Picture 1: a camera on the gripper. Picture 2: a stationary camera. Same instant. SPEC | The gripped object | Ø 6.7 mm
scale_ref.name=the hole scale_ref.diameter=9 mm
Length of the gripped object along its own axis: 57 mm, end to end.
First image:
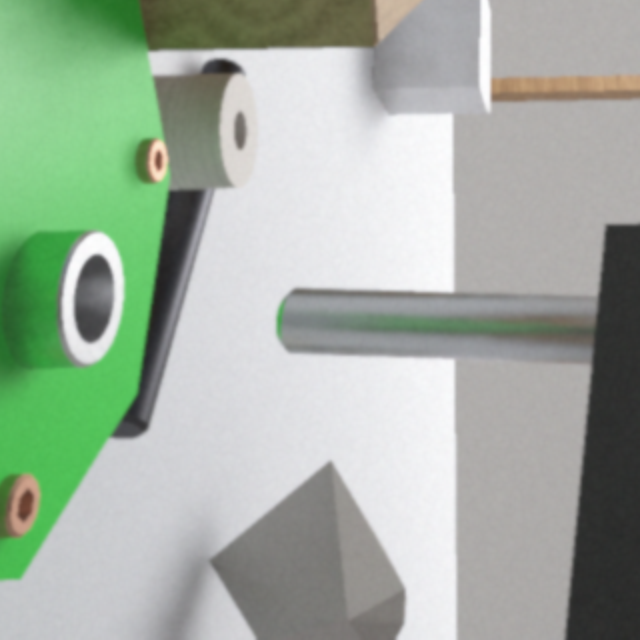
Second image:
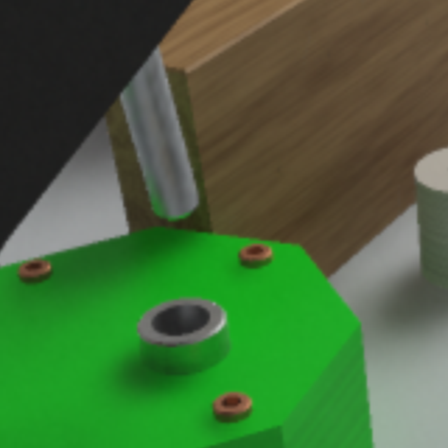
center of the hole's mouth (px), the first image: (94, 297)
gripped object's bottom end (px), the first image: (284, 320)
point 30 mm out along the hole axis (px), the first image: (394, 291)
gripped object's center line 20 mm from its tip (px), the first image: (477, 326)
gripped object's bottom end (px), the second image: (177, 210)
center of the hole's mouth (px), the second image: (181, 319)
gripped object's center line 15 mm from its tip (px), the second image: (151, 116)
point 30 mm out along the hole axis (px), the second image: (145, 133)
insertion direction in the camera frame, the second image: [0.10, 0.79, 0.61]
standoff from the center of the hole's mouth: 18.7 mm
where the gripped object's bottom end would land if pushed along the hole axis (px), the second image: (198, 323)
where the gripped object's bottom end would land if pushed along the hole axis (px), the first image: (100, 324)

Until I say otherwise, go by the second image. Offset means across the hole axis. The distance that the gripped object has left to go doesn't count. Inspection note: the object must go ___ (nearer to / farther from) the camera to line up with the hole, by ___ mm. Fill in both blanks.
Farther from, 1.8 mm

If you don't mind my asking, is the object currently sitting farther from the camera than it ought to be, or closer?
closer

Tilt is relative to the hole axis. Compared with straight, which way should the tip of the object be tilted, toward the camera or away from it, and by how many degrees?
Toward the camera, 5.1°

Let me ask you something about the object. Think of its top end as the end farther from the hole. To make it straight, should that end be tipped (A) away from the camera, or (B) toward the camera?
A

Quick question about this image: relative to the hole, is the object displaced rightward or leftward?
It's displaced rightward.

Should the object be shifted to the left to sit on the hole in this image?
Yes

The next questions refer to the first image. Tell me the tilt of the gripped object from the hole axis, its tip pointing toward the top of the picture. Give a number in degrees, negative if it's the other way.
2.9

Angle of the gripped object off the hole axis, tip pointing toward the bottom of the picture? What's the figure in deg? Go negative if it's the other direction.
-2.9
